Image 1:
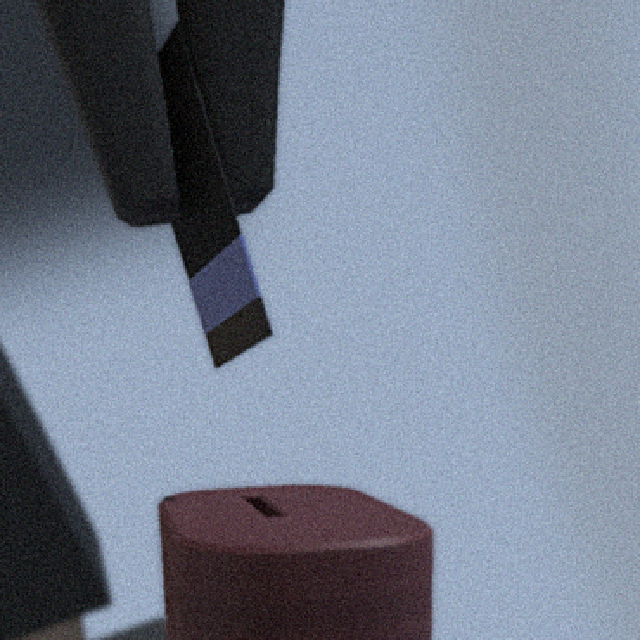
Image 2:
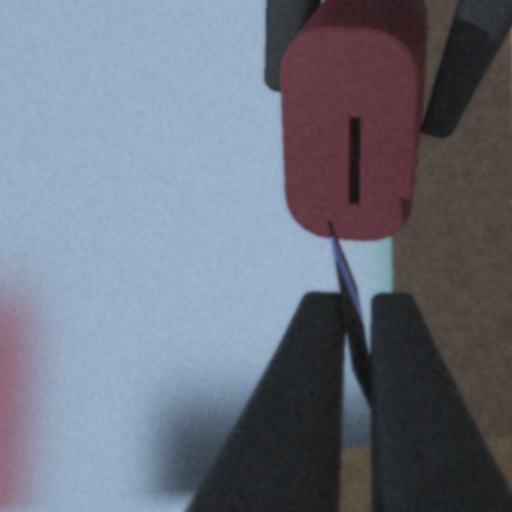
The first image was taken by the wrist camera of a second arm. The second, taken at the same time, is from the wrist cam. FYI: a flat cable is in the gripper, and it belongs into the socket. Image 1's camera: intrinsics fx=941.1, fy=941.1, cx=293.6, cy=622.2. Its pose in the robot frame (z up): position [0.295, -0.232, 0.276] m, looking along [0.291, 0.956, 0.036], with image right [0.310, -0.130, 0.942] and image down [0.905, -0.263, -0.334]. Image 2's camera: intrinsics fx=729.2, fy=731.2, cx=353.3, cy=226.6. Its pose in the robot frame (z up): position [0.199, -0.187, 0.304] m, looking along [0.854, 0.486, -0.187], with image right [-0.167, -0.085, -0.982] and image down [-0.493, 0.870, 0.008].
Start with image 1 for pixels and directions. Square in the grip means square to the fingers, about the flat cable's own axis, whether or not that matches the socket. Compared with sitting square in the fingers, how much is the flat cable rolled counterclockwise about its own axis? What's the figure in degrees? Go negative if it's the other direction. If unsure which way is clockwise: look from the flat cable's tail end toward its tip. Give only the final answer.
17

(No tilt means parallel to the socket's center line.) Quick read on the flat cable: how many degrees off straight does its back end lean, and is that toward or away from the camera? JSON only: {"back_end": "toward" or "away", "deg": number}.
{"back_end": "away", "deg": 7}

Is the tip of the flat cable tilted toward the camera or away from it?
toward

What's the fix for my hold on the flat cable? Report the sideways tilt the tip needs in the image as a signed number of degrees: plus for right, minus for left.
-15°

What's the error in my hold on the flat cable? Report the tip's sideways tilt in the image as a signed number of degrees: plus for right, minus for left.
15°

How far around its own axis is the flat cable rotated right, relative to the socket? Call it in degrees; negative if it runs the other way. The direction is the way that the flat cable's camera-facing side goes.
17

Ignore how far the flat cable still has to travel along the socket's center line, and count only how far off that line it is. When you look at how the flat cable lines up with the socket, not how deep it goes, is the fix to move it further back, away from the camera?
No

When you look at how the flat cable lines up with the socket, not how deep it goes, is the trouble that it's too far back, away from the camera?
Yes
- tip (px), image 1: (242, 353)
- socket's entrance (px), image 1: (262, 504)
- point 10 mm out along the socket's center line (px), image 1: (259, 404)
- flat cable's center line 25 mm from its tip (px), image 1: (169, 113)
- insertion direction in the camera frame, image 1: [0.03, 0.96, 0.27]
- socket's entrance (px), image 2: (354, 163)
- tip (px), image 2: (343, 254)
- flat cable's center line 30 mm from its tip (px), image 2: (369, 404)
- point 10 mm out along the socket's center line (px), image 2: (347, 188)
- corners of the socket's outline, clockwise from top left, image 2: (350, 118), (360, 118), (359, 205), (349, 204)
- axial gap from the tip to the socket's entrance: 15.0 mm
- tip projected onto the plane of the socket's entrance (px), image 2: (354, 211)
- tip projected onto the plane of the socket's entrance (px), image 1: (247, 492)

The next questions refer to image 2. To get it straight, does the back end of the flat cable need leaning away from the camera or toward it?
Toward the camera

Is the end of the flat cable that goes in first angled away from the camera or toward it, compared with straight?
toward
